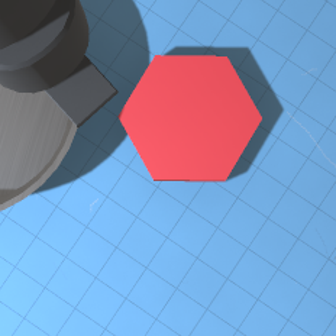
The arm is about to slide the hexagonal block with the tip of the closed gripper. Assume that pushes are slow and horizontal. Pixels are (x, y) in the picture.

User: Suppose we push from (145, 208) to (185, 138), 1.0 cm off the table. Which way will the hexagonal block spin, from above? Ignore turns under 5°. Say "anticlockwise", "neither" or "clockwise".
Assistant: neither
